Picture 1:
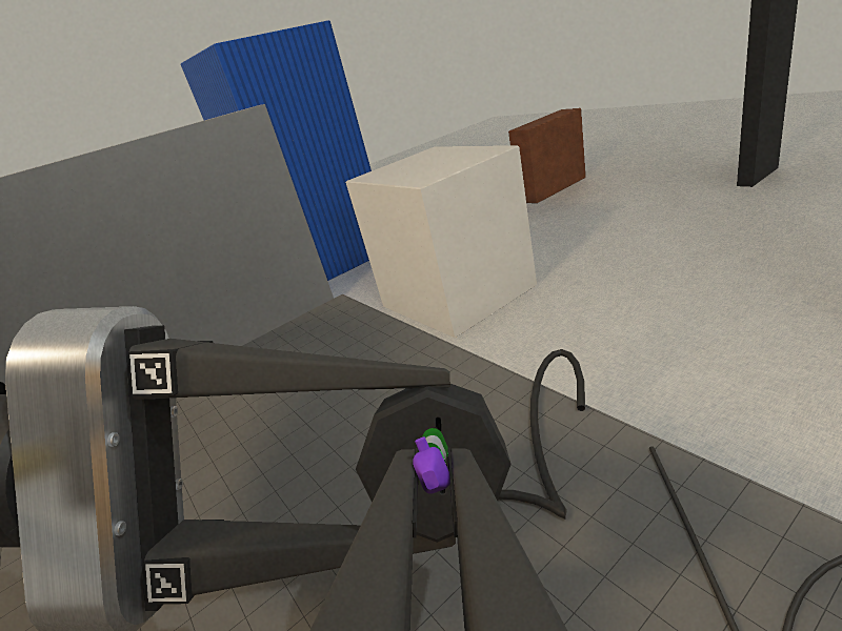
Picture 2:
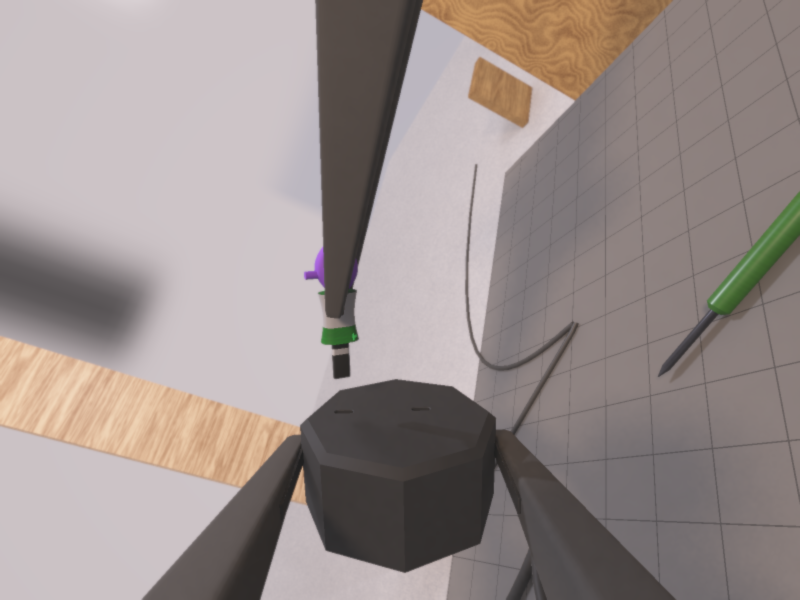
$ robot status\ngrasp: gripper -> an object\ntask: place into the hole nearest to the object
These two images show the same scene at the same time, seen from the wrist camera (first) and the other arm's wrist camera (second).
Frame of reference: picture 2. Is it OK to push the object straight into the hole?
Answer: Not yet. Twist the object 19° clockwise, as seen from its back end. Then guide it straight in.
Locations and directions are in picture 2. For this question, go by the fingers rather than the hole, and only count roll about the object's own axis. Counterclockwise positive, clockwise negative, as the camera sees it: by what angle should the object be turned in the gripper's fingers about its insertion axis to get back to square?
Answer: -22°
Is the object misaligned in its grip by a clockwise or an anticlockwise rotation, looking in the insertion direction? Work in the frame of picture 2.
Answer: Anticlockwise
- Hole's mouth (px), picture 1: [438, 425]
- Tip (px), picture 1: [437, 434]
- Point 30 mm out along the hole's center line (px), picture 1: [434, 452]
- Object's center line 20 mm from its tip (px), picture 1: [434, 453]
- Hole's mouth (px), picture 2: [344, 411]
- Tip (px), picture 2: [342, 377]
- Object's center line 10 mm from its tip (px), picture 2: [340, 346]
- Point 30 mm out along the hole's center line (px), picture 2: [339, 318]
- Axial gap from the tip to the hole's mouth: 11.4 mm
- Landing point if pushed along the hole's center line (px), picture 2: [343, 411]
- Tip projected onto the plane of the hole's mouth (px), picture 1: [438, 424]
